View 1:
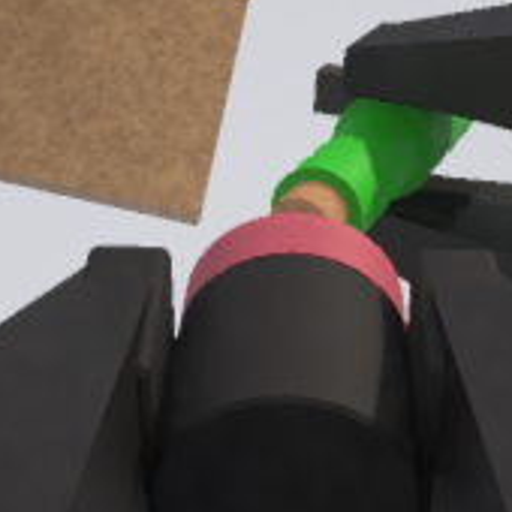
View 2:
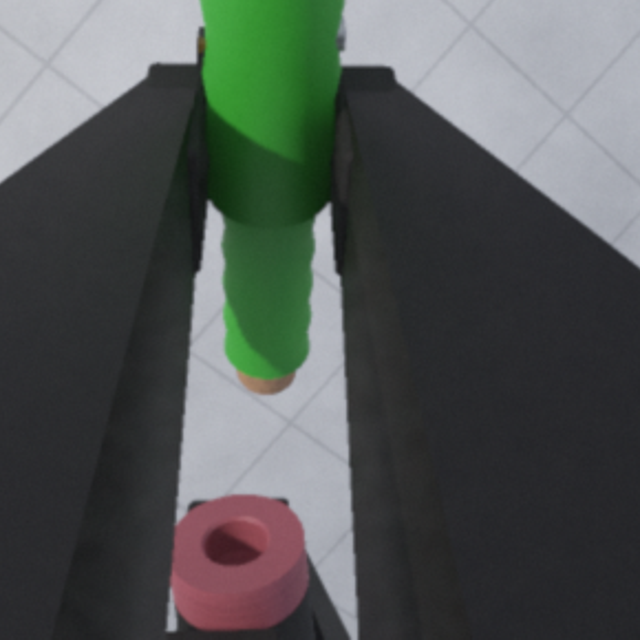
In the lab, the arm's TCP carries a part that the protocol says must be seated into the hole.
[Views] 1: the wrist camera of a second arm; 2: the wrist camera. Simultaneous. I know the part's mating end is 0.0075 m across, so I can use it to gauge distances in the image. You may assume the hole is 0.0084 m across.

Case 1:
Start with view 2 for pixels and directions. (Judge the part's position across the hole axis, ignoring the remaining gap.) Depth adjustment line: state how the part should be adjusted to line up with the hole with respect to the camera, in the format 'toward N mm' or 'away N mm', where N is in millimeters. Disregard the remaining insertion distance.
away 1.0 mm

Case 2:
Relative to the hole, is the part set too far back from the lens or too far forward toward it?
Too far forward toward the lens, 1.0 mm.

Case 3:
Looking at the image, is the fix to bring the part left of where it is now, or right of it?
The fix is to bring it left.

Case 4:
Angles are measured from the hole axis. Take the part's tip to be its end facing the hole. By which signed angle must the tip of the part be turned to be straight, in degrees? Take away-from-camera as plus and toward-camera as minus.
-21°

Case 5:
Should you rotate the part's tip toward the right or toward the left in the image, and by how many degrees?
Toward the right, 4°
